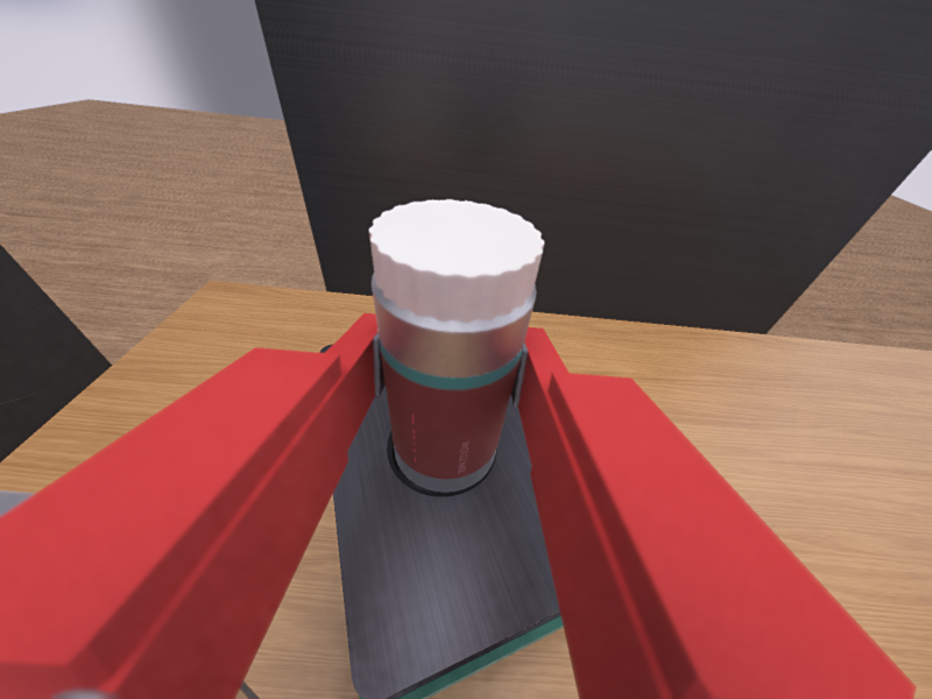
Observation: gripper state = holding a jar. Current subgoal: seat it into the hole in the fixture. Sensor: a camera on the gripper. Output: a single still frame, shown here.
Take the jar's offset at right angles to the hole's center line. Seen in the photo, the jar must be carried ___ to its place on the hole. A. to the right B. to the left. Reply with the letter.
B
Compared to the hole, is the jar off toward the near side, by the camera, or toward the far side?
Toward the near side, 2.1 mm.
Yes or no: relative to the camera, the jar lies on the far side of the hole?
No
